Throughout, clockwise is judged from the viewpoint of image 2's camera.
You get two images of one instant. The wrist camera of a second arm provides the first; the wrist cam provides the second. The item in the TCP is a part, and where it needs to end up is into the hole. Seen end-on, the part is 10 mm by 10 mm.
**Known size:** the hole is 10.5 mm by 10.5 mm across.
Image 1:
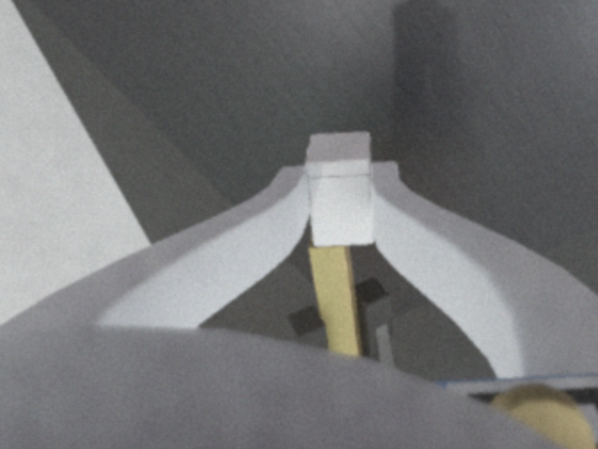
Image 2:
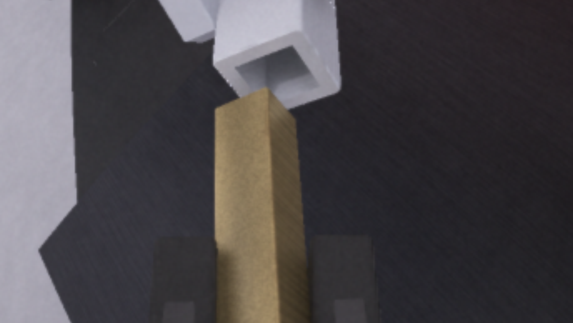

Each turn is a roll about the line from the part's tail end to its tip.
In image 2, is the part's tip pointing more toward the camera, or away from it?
away
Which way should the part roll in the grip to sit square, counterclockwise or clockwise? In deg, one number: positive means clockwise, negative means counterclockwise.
+30
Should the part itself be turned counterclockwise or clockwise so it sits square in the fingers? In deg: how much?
30 degrees clockwise
